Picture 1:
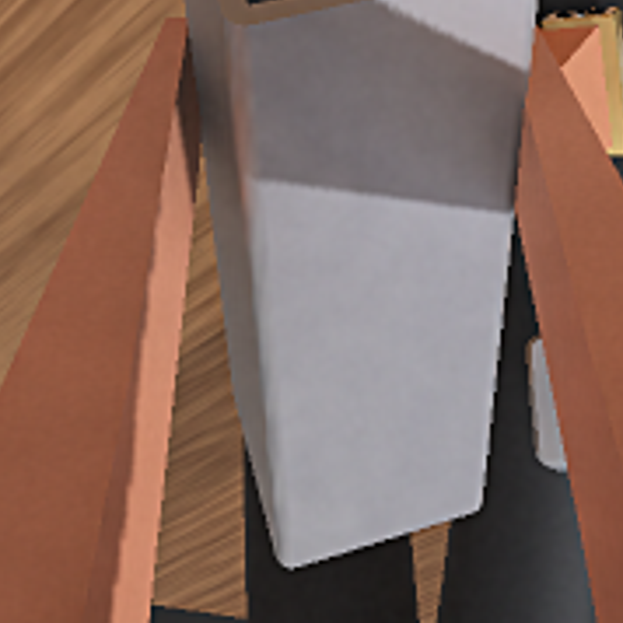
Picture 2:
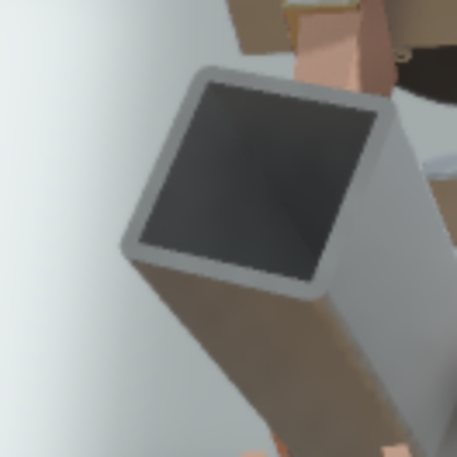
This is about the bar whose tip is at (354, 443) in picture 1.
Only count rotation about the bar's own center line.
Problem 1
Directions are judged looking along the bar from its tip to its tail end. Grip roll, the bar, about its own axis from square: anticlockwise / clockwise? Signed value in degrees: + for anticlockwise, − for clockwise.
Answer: -15
